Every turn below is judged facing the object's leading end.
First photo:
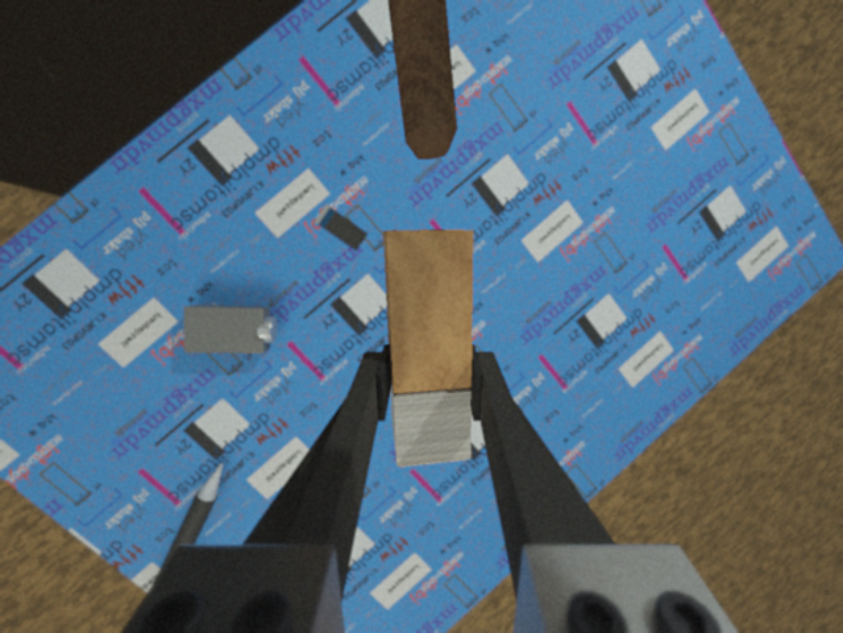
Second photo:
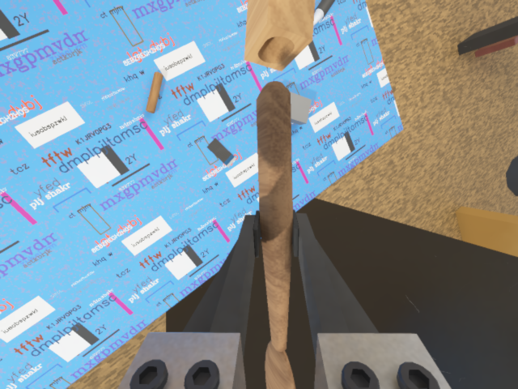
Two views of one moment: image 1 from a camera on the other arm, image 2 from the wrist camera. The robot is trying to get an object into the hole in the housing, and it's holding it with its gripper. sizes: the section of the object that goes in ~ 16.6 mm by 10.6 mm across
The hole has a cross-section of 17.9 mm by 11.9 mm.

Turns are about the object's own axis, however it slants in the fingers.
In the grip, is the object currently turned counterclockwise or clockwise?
Counterclockwise
